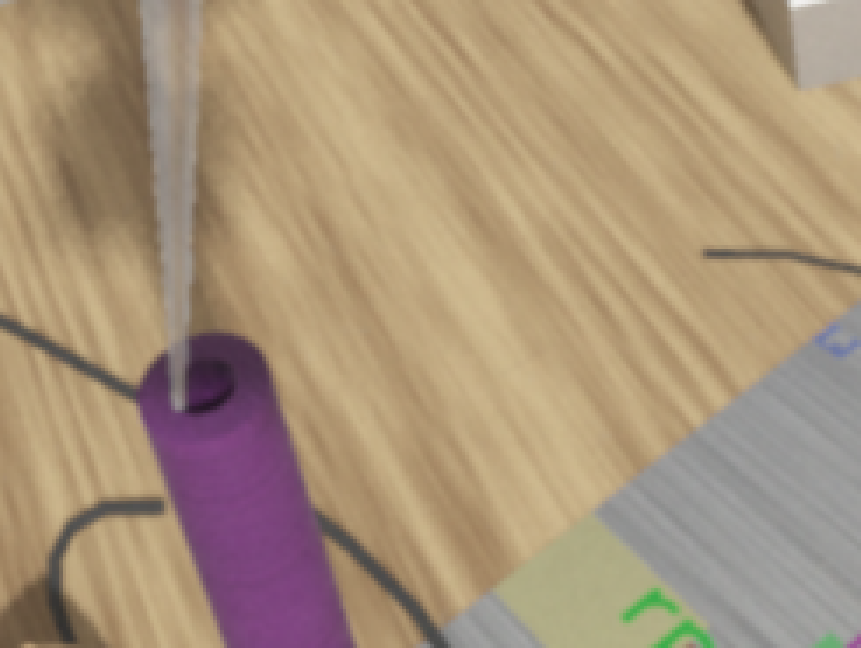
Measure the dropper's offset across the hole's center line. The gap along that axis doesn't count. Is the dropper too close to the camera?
Yes.
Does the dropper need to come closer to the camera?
No.
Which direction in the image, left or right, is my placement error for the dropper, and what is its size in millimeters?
Left, 2.6 mm
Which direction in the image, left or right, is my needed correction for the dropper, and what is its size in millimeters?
Right, 2.6 mm
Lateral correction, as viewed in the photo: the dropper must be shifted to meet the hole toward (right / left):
Right
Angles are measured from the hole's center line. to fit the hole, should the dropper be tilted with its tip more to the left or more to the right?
right
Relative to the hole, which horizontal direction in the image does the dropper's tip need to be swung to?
Right
